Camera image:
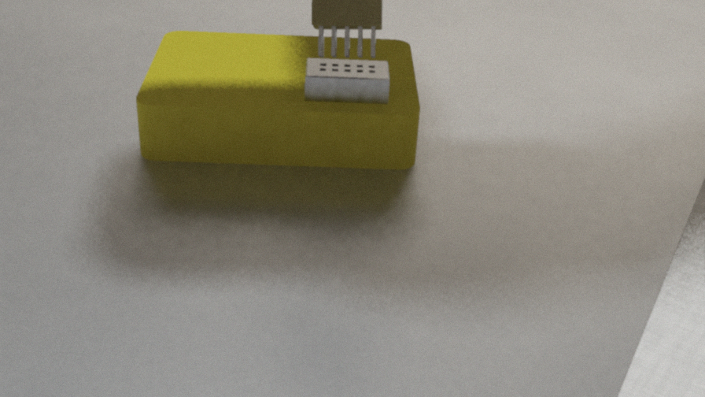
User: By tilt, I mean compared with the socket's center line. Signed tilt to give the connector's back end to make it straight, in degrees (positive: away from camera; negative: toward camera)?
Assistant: -29°
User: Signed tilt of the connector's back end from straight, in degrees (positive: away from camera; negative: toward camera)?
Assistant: +29°
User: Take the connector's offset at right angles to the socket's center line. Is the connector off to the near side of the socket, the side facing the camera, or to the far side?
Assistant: near
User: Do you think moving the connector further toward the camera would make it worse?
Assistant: Yes
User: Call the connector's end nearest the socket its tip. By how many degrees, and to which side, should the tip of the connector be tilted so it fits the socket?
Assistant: 2° to the left
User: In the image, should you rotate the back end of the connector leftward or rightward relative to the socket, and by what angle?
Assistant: Rightward, 2°
